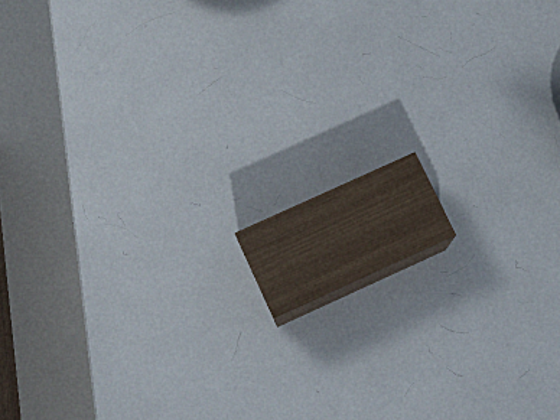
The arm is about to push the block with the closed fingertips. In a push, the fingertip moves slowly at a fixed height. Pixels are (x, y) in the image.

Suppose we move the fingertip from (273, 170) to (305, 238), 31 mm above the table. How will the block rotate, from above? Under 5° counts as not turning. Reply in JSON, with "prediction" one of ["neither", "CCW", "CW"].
{"prediction": "CCW"}
